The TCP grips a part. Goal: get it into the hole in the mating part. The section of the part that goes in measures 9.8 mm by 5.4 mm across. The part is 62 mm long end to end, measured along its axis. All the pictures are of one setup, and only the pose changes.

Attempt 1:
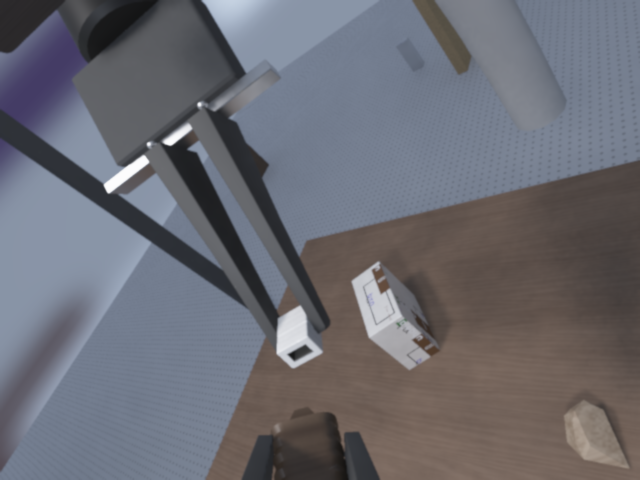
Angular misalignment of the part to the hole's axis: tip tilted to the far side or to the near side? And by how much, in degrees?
2° to the near side
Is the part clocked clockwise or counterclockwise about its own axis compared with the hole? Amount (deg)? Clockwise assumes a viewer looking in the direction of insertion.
24° clockwise
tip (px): [301, 410]
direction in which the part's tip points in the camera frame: [-0.16, -0.53, 0.83]

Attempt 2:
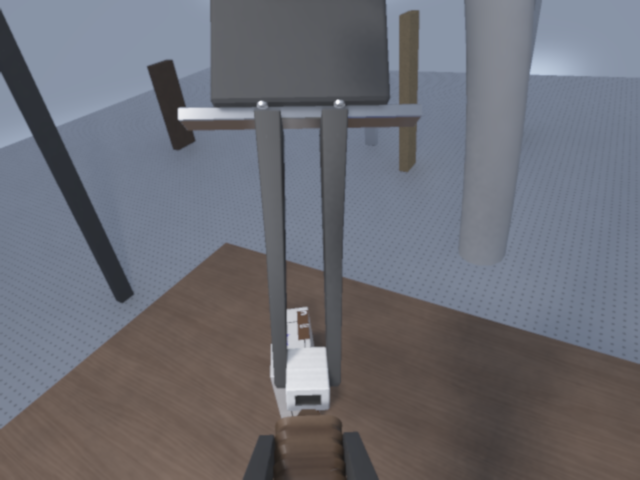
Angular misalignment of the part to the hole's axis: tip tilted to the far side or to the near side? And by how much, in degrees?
0°
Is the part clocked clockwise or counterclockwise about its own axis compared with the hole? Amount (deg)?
0°
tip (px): [308, 411]
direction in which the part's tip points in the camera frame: [-0.03, -0.49, 0.87]

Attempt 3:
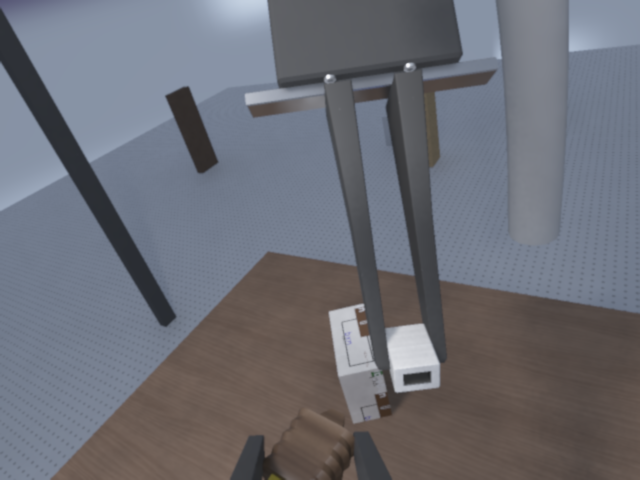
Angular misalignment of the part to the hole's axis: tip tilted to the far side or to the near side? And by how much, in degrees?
0°
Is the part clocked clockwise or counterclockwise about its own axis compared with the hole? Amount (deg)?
5° clockwise
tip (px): [338, 413]
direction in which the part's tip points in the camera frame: [0.53, -0.50, 0.68]

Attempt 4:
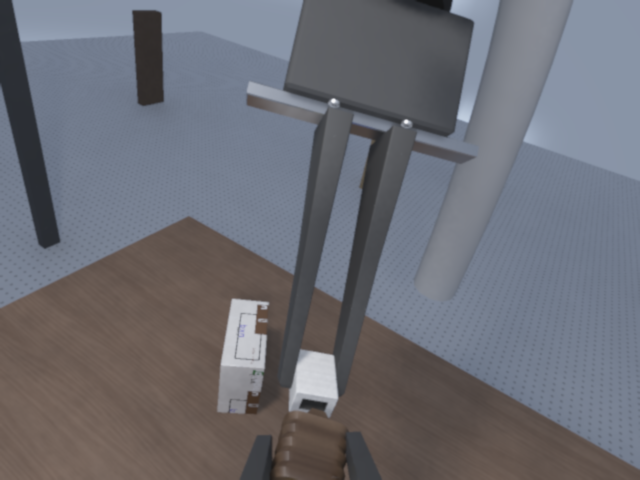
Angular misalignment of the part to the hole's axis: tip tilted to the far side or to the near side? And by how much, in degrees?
2° to the far side
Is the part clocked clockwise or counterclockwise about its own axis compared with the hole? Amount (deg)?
2° counterclockwise
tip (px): [317, 412]
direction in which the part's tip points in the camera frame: [0.15, -0.46, 0.87]

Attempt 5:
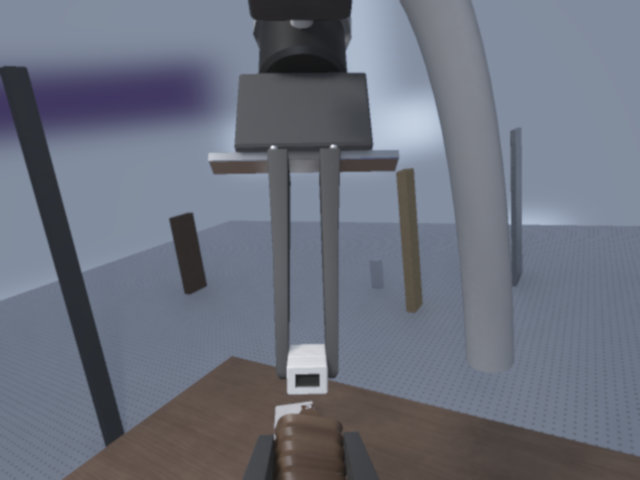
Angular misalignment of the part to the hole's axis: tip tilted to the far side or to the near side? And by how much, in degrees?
20° to the near side
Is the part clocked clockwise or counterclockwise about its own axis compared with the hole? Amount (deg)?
15° clockwise
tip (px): [308, 411]
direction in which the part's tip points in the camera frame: [-0.03, -0.49, 0.87]

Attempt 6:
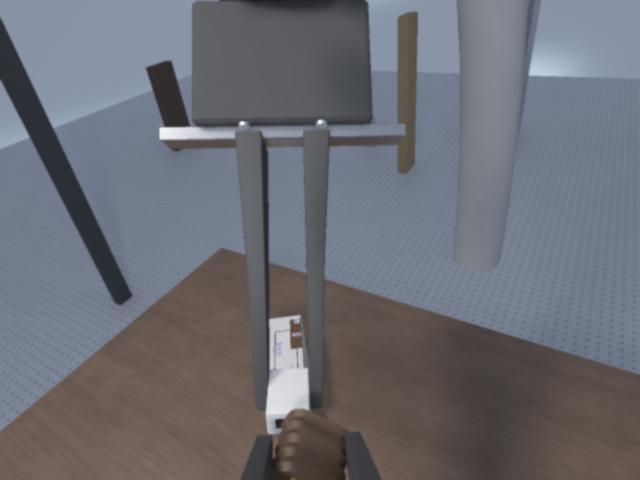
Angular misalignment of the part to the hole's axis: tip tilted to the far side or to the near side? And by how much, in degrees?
5° to the far side
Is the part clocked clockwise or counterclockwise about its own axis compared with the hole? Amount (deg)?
26° clockwise
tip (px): [318, 413]
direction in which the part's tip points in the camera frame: [0.14, -0.41, 0.90]

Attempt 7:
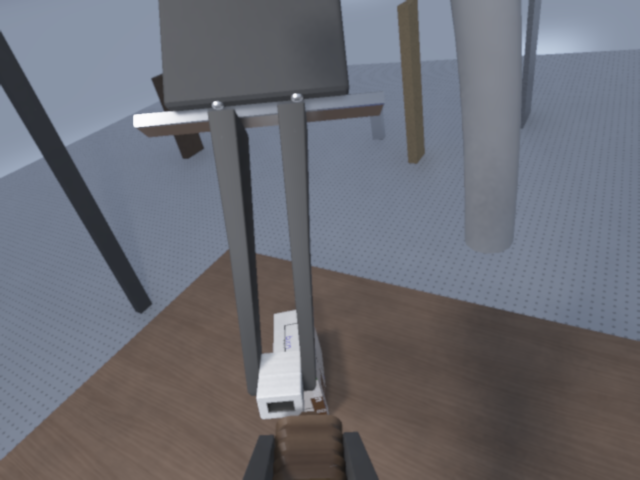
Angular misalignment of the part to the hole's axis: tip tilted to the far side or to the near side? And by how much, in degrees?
5° to the far side
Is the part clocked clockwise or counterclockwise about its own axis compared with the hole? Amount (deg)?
4° clockwise
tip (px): [308, 413]
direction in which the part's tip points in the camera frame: [-0.03, -0.41, 0.91]

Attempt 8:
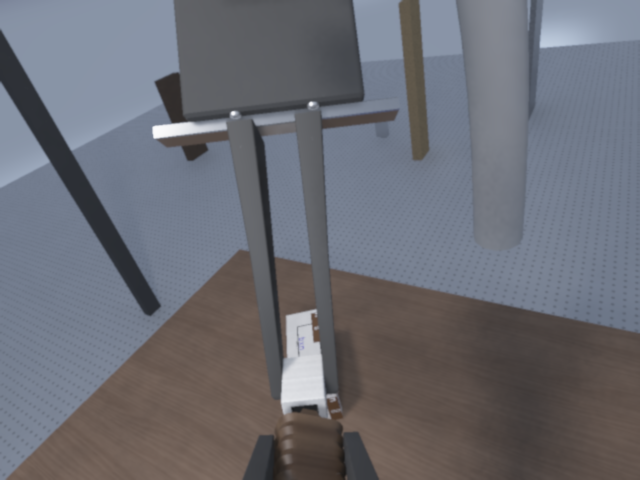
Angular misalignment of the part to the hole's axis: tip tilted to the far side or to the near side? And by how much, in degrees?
2° to the far side
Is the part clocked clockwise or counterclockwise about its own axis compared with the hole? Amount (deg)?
23° clockwise
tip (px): [308, 412]
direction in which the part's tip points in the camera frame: [-0.03, -0.47, 0.88]
